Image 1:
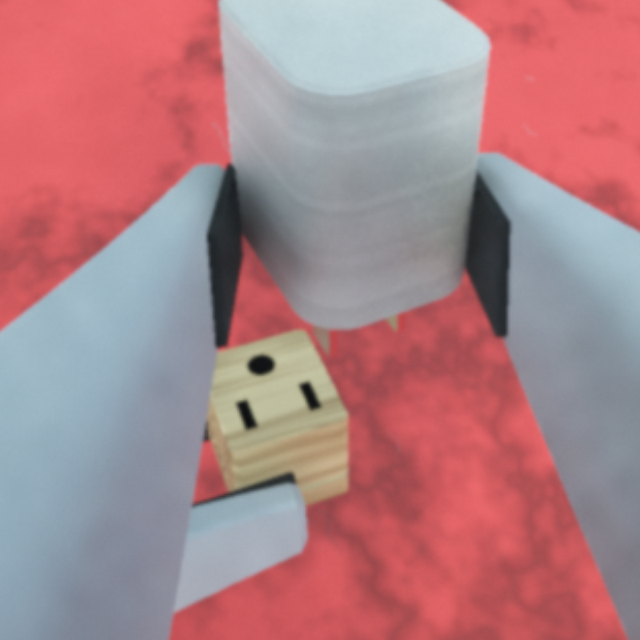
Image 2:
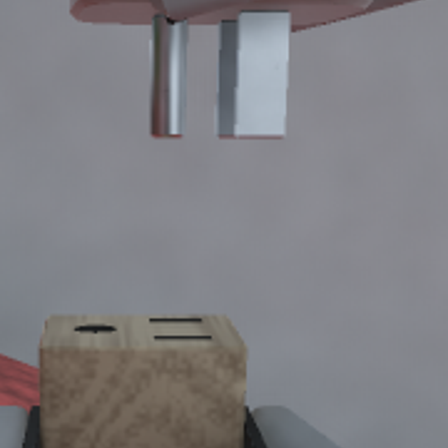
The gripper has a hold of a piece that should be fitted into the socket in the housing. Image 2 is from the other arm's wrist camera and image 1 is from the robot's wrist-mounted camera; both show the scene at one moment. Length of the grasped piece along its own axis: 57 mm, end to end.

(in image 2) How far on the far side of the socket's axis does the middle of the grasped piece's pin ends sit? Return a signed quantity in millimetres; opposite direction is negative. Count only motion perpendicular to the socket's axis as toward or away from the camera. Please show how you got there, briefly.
Image 2: tip at [210, 138], socket at [140, 328]
Image 1: tip at [344, 314], socket at [270, 385]
Let g be the gap along the axis, d the offset away from image 2's camera, and s the offset to the right in image 2
s ≈ 8.8 mm
In image 2 it looks 25.5 mm out along the axis: 0.98 g + 0.18 d - 0.01 s = 25.5
In image 1 it looks 14.0 mm across the axis (right is positive): 0.98 d + 0.18 s = 14.0
Solving: g = 23.8 mm, d = 12.7 mm
So: 12.7
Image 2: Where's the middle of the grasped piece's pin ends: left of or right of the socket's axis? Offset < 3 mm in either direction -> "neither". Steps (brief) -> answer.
Tip at [210, 138], socket at [140, 328]
Gap along the axis ≈ 23.7 mm
Pushed straight in, it lands at [205, 313]
Its miss has a component of 65.1 px right
Scale that way ≈ 7.36 px/mm
Offset = 65.1 / 7.36 = 8.8 mm
So: Right
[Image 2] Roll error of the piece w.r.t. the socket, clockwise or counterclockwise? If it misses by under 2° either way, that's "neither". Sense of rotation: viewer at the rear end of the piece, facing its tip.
Counterclockwise
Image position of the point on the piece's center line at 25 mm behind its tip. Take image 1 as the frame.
[346, 199]
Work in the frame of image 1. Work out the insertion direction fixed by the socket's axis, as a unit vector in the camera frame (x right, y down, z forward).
[0.03, 0.79, 0.61]
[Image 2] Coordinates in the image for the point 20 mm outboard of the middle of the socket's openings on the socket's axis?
[142, 170]
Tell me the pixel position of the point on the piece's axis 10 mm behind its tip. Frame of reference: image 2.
[213, 59]
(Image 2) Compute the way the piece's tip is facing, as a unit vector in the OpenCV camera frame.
[0.00, 0.96, 0.29]
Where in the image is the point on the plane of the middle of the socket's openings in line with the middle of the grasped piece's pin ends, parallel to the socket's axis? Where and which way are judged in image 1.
[345, 404]
